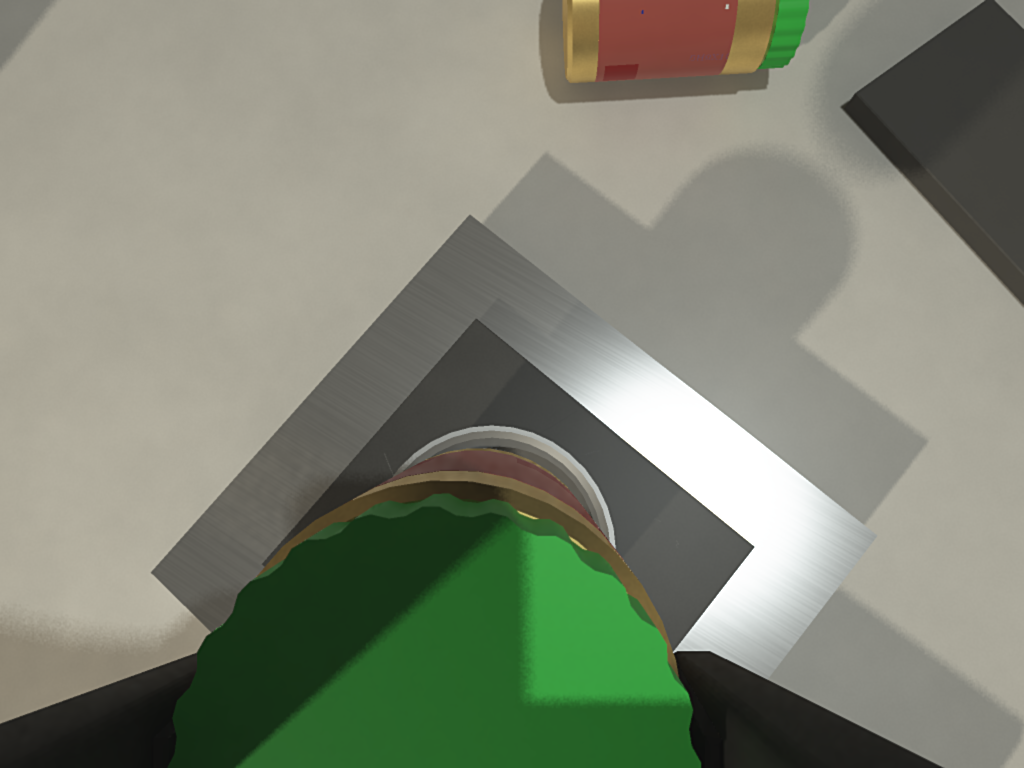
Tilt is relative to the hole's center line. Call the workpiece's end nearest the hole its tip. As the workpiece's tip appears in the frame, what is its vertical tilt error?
Tip tilted up

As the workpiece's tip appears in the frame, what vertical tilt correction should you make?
Tip tilted down

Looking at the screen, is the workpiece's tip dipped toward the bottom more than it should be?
No

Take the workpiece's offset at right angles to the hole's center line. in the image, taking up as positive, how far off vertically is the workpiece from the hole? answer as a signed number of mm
-2.8 mm

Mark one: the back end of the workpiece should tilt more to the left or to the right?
left
